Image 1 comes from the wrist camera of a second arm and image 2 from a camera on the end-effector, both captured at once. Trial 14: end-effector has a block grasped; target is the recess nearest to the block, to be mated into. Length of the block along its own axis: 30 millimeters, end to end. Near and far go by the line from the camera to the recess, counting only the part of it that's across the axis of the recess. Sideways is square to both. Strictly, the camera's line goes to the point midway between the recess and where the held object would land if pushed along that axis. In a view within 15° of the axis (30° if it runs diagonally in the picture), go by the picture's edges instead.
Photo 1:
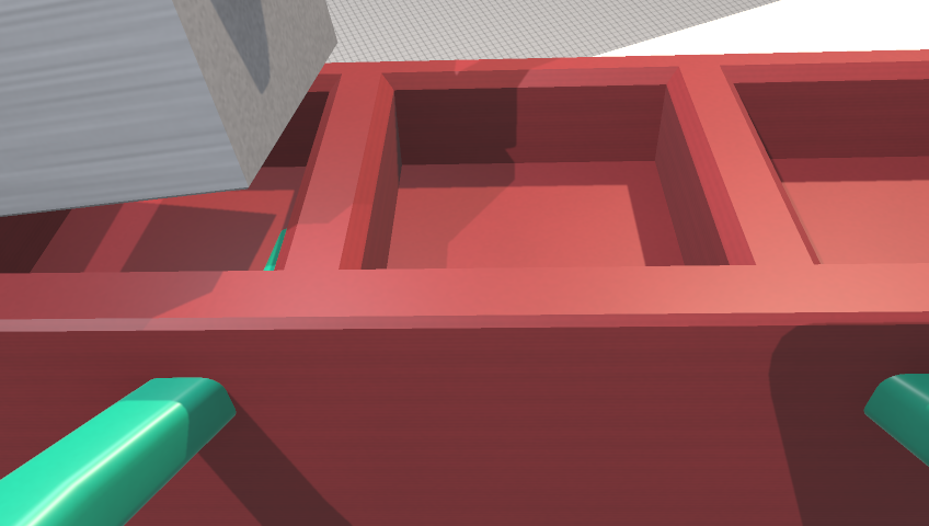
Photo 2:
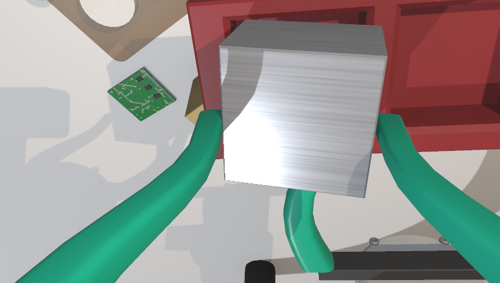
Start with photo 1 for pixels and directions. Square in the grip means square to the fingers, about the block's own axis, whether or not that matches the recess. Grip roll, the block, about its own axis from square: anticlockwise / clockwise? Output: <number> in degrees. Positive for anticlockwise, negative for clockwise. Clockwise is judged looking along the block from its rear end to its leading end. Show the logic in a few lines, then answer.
Across its leading end, its midline runs from [29, 142] to [298, 106]
Square in the fingers, that would run from [29, 143] to [298, 106]
So it's rolled about 0°
=> 0
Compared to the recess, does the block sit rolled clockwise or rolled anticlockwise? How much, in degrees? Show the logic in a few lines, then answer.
Across its leading end, its midline runs from [29, 142] to [298, 106]
Matched to the recess, that would run from [24, 147] to [300, 101]
So it's rolled about 4° clockwise
=> clockwise, 4°
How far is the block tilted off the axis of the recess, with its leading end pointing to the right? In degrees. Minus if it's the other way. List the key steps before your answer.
Leading end at [158, 125]
10 mm back along its center line: [125, 54]
If it were straight, that would be at [135, 56]
The difference has a component of 8.2 px to the left
At about 8.43 px/mm, that's 8.2 / 8.43 = 1.0 mm
Its rear end leans asin(1.0 / 10) = 6° that way, so its leading end points to the right
=> 6
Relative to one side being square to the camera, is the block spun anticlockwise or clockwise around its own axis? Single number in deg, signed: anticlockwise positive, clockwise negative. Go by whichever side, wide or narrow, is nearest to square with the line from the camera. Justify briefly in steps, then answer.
Across its leading end, its midline runs from [29, 142] to [298, 106]
Square to the camera, that would run from [4, 181] to [297, 74]
So it's rolled about 34° clockwise
=> -34
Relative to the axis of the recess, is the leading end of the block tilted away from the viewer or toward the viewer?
toward
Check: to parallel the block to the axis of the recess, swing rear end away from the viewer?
no
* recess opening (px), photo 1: [149, 158]
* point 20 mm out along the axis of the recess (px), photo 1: [98, 18]
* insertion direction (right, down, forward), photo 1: [0.04, 0.75, 0.66]
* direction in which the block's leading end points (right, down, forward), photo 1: [0.19, 0.79, 0.58]
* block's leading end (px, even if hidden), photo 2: [307, 85]
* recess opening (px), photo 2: [299, 80]
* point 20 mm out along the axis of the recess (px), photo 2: [301, 109]
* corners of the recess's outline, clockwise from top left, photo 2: [229, 22], [367, 13], [360, 132], [242, 136]
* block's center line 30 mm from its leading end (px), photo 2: [295, 126]
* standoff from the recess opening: 4.8 mm
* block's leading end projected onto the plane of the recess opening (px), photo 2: [306, 79]
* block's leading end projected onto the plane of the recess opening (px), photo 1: [169, 156]
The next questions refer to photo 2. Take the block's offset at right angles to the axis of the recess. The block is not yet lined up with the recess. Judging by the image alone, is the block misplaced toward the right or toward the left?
Toward the right
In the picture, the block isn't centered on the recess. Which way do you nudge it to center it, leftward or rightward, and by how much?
Leftward, 2.6 mm
